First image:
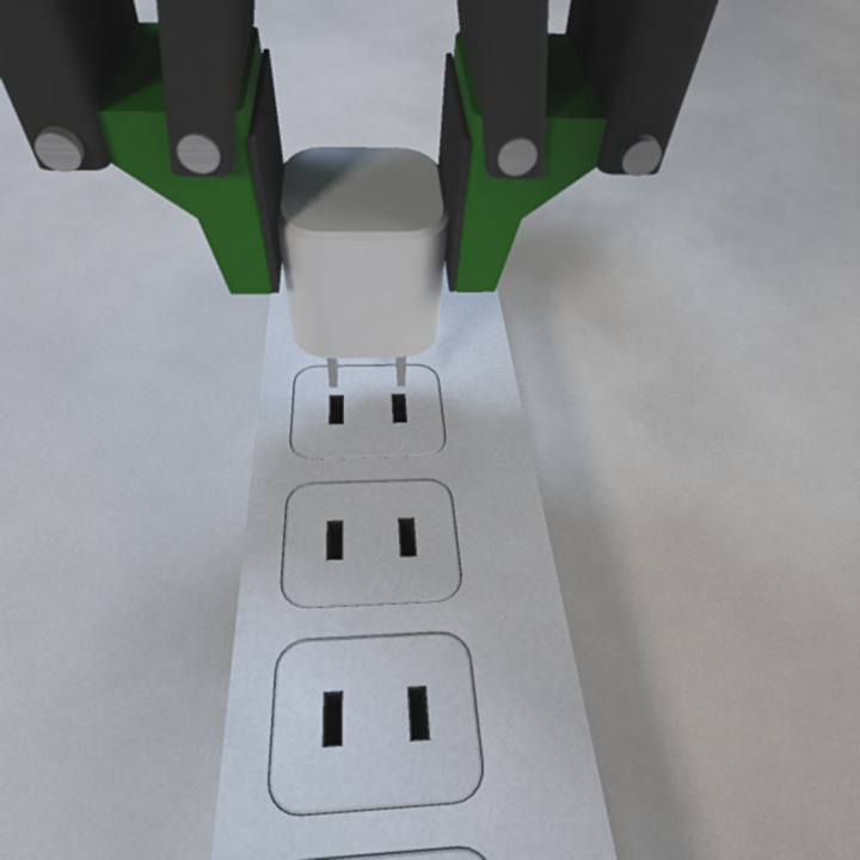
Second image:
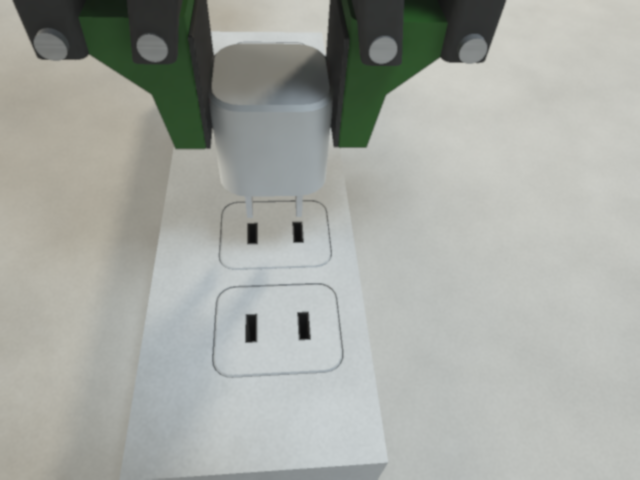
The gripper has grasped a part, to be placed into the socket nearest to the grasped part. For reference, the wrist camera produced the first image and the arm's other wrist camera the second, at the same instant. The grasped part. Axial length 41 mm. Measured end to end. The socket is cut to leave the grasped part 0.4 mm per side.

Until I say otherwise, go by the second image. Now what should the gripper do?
It's lined up and straight, so slide it straight in.
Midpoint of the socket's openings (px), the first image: (367, 408)
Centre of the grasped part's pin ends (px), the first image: (367, 375)
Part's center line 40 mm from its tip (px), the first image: (362, 190)
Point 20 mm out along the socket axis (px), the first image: (366, 338)
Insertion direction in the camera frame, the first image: [-0.06, 0.62, 0.78]
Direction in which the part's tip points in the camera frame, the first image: [-0.06, 0.62, 0.78]
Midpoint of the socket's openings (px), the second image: (275, 232)
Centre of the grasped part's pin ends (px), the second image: (274, 209)
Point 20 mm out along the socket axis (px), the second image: (273, 181)
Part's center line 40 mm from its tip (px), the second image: (270, 75)
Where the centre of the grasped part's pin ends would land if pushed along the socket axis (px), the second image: (275, 232)
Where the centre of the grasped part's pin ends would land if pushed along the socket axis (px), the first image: (367, 408)
